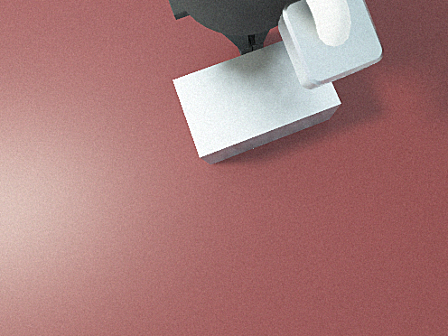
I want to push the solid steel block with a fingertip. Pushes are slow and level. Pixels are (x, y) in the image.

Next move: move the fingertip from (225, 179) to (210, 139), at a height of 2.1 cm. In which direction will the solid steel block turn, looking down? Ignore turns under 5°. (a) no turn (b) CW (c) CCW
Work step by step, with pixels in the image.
In the image, it goes mostly up.
The center of mass is at (257, 101).
The push's line passes left of the center of mass.
Pushing up, left of the center of mass, turns it clockwise.
Answer: b
